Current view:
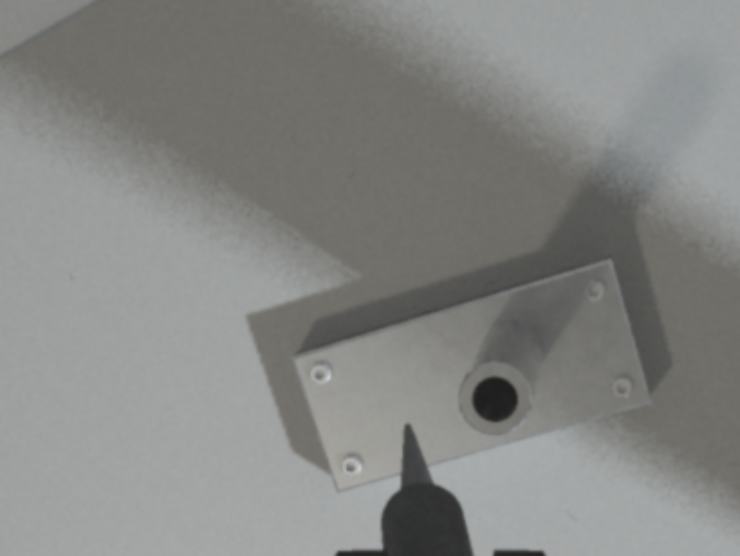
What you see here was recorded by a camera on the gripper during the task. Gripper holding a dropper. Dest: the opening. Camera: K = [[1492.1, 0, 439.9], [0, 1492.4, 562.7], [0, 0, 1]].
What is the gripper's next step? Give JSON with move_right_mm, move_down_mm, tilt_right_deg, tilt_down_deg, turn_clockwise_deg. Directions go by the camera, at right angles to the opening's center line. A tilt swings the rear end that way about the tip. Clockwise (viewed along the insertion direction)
{"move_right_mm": 8.4, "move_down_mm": 7.7, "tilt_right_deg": -9, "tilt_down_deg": -3, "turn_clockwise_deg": 0}

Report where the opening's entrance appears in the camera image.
(494, 399)

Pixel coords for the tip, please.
(407, 427)

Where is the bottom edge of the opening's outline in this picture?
(494, 422)

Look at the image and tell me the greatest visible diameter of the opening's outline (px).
46 px

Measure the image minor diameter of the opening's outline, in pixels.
45 px

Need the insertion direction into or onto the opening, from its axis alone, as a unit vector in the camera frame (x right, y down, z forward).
[0.10, -0.29, 0.95]

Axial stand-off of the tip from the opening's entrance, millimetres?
Unclear when looking along the axis: roughly 48 to 77 mm. A side view would settle it.

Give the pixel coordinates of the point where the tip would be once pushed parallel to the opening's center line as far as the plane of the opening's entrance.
(450, 357)
